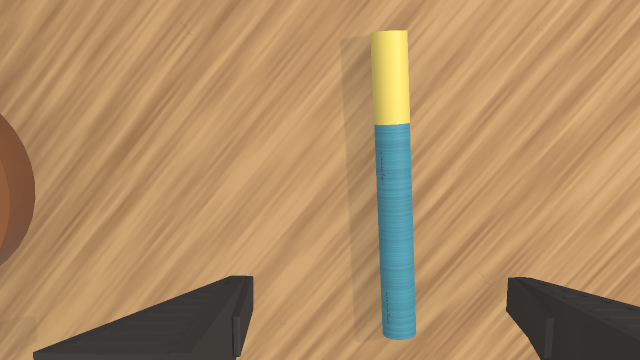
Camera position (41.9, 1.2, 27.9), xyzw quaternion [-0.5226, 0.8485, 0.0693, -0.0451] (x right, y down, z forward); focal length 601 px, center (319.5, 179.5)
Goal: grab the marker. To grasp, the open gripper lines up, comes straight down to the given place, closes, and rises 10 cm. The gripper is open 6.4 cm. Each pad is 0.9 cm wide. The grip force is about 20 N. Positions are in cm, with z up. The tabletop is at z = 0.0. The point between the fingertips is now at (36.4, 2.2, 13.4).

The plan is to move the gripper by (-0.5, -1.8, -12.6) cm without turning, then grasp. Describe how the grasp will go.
It's held firmly, and lifts cleanly.

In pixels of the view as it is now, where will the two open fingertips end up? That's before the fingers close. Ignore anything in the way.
(323, 188) and (462, 189)

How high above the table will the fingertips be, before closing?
0.7 cm
